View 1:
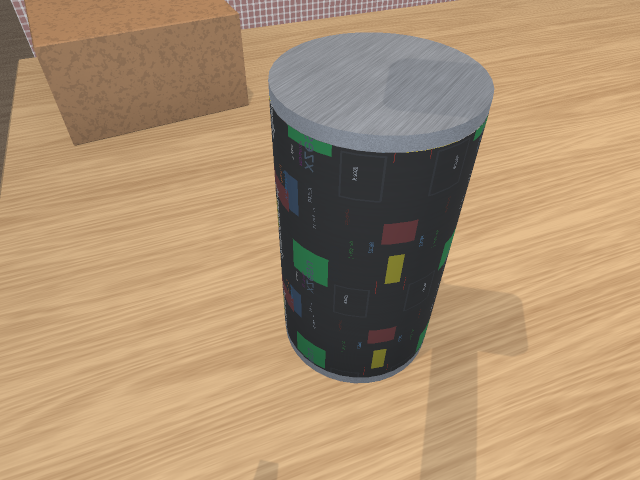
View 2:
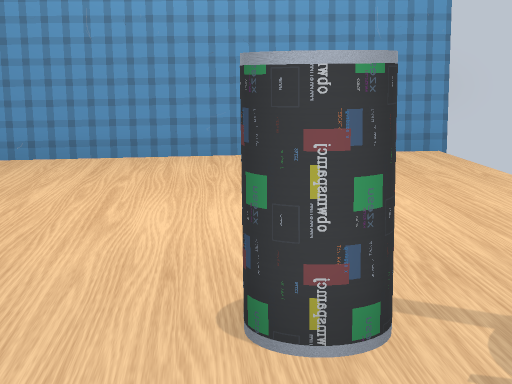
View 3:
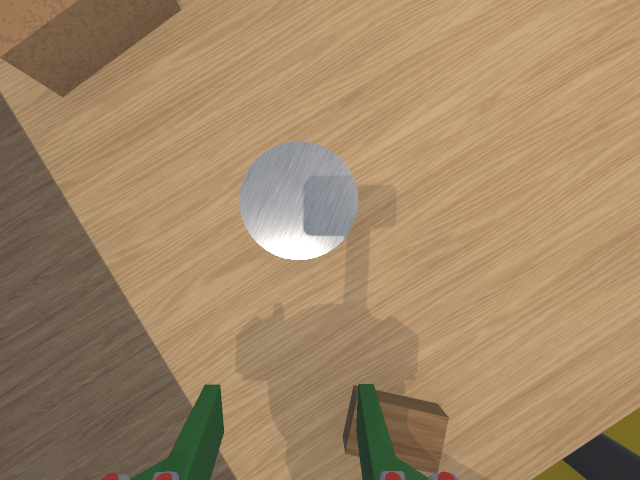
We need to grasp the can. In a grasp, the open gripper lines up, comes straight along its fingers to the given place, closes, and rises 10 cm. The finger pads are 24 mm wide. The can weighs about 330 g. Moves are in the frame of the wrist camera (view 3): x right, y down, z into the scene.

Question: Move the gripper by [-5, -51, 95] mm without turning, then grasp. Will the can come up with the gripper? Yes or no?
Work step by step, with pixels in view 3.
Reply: Open fingertips: [251, 265] and [334, 265]
Their height above the table: 85 mm
Way in: clear.
The fingers overlap it by 21 mm from their tips.
They only catch its edge, so the first finger pushes it aside.
Answer: No

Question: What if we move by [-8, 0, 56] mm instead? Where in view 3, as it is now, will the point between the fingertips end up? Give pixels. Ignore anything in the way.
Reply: [283, 364]

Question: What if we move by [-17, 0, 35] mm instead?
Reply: [261, 378]

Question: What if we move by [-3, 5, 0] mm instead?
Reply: [281, 420]

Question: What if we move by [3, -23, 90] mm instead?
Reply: [305, 311]

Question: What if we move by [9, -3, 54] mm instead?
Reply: [314, 359]

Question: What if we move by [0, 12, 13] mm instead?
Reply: [292, 423]

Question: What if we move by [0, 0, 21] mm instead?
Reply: [293, 388]
